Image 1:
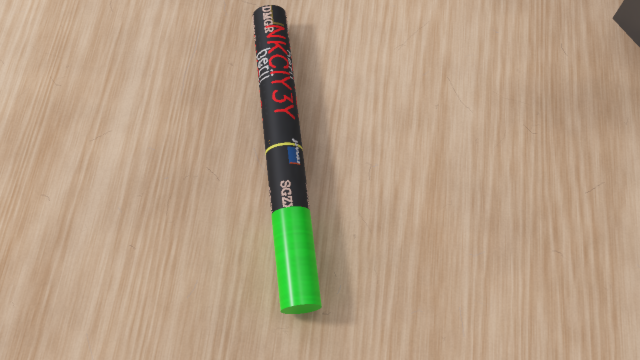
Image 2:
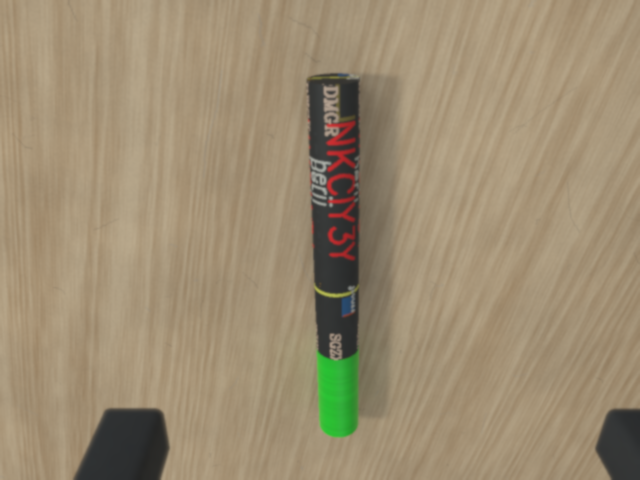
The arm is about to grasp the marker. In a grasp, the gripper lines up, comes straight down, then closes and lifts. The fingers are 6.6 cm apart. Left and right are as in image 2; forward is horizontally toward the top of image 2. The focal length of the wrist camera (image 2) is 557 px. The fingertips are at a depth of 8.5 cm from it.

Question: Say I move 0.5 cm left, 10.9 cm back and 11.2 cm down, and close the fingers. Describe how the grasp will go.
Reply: It's held firmly, and lifts cleanly.
